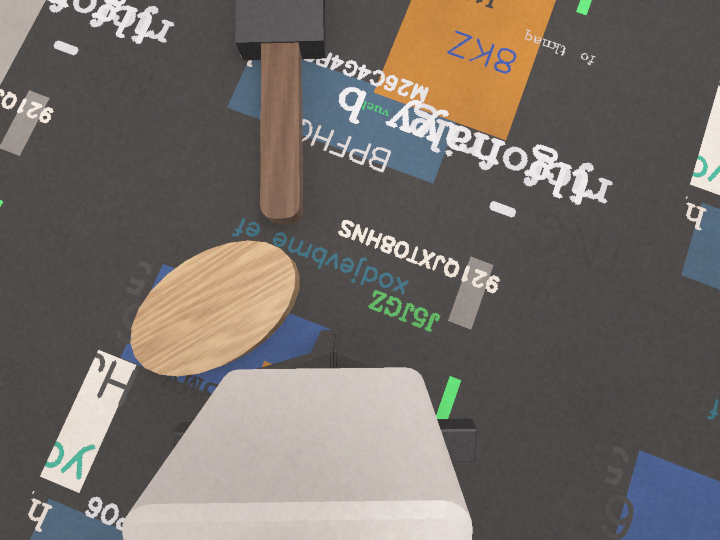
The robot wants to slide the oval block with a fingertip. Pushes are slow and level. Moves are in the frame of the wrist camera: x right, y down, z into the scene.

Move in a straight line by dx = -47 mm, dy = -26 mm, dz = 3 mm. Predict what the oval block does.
It slides, and turns counterclockwise by about 30° (seen from above).

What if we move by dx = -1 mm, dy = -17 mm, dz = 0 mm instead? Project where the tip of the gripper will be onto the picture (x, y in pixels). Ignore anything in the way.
(333, 315)

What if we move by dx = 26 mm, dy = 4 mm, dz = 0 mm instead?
(395, 364)
